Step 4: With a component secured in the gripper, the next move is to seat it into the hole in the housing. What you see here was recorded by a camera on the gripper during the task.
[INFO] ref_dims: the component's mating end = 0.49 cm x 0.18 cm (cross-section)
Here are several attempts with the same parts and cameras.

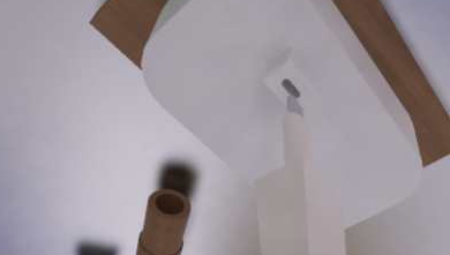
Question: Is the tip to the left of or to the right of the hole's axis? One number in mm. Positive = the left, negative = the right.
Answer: -1.0
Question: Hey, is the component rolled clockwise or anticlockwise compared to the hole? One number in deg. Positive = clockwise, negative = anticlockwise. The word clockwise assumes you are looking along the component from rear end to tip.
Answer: +6.9
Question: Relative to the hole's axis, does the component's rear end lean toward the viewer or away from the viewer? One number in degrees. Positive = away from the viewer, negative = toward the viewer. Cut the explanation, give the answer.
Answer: -1.3
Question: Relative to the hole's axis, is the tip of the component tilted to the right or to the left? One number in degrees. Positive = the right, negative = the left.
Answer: -3.4

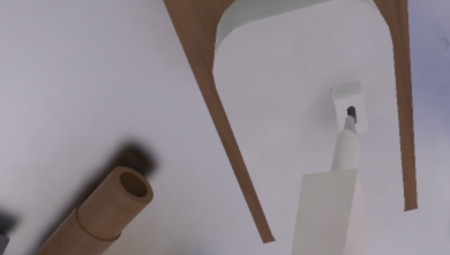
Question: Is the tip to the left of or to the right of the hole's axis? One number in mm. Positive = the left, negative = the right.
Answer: +0.9
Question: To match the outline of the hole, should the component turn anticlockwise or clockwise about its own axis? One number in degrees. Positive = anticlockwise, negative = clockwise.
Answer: -1.0
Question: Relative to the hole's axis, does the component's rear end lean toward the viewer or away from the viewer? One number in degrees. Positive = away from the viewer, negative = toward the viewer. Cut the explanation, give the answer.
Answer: -6.5
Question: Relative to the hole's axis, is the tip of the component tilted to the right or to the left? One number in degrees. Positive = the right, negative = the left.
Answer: +12.8

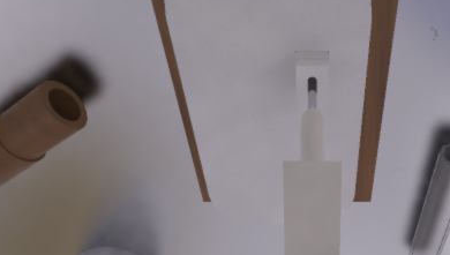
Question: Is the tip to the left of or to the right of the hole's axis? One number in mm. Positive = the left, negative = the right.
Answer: 0.0
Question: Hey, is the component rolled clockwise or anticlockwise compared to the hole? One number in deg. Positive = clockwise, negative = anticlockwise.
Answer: 0.0
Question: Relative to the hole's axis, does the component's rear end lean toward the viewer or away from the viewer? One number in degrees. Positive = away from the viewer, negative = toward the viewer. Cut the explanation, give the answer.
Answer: 0.0
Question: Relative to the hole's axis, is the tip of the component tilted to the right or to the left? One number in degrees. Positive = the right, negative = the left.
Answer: 0.0

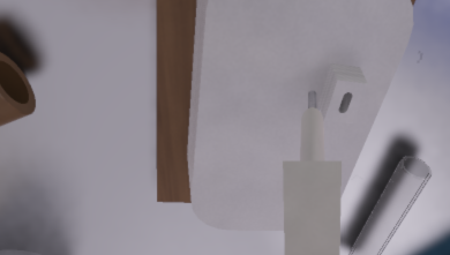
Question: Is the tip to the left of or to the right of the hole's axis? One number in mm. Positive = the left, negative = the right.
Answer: +6.2
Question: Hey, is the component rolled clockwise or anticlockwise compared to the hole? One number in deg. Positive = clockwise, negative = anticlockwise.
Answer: -14.9
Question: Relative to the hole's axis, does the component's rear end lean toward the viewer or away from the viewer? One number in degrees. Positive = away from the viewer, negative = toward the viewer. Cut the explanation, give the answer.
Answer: -7.3
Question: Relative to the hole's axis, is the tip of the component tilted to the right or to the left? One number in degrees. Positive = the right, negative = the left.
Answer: +10.2

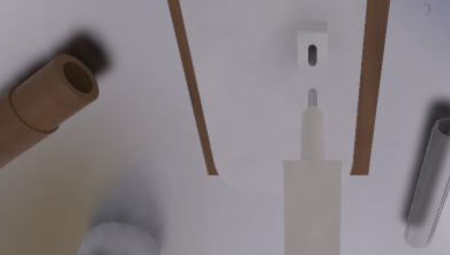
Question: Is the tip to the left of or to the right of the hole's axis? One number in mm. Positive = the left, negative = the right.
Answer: 0.0
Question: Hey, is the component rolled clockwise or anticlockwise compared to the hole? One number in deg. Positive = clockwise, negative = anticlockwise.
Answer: 0.0
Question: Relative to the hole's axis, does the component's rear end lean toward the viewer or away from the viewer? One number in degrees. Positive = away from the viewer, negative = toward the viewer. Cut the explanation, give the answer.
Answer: +0.2
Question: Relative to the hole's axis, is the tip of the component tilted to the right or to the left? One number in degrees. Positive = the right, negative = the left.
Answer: 0.0

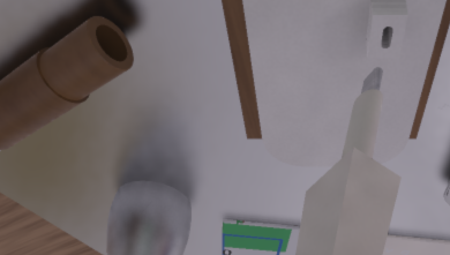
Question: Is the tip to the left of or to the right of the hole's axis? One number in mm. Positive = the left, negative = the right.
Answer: +3.3
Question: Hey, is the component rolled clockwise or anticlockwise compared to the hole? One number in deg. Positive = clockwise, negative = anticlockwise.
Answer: +31.5
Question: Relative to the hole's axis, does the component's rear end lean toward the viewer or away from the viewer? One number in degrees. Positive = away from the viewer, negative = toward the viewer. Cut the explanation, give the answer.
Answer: -6.4
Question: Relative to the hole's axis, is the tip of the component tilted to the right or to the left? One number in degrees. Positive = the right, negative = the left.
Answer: +10.2

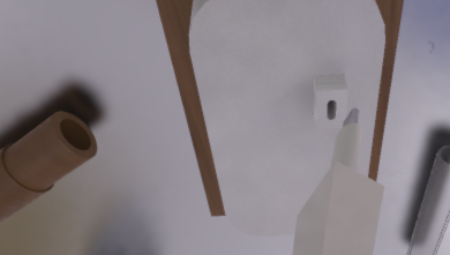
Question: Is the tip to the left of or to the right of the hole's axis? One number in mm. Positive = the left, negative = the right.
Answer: -3.8
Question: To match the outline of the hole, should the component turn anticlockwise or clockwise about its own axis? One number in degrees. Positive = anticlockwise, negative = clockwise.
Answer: +27.4
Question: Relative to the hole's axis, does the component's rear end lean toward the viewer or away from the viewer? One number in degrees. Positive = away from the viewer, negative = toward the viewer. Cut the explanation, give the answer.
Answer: -8.6
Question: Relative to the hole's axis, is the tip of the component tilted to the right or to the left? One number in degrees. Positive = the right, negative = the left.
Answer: +11.8
